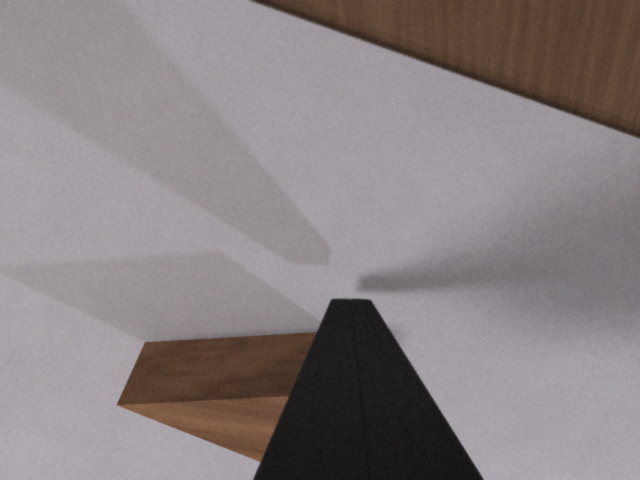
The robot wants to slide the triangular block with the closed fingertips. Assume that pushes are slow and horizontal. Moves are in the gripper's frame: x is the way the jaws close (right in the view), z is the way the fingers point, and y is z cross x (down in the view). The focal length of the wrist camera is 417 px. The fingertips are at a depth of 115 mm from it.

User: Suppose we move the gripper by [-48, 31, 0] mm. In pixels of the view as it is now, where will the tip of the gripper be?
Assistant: [192, 375]

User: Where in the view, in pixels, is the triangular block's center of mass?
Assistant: [255, 394]

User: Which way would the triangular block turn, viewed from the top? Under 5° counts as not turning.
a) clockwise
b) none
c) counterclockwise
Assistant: c
